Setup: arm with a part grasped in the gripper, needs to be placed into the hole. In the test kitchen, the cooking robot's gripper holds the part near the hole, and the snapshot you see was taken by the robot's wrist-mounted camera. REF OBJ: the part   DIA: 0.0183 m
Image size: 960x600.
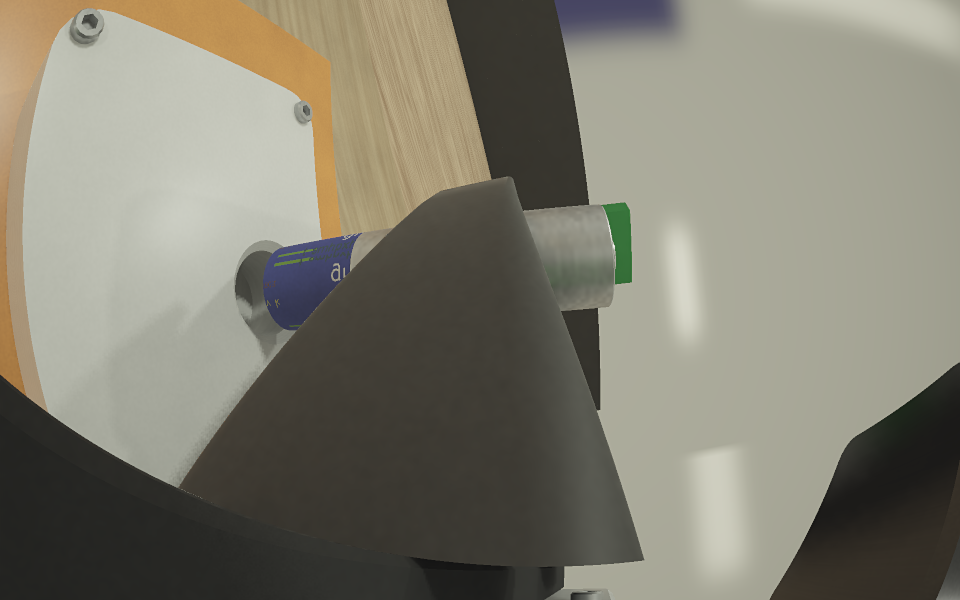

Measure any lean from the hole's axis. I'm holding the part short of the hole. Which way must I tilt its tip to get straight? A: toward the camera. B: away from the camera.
B

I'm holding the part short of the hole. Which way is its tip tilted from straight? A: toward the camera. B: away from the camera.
A

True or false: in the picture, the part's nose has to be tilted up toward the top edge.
False

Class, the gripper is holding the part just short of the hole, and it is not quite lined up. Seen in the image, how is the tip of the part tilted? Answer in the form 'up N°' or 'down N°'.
up 2°
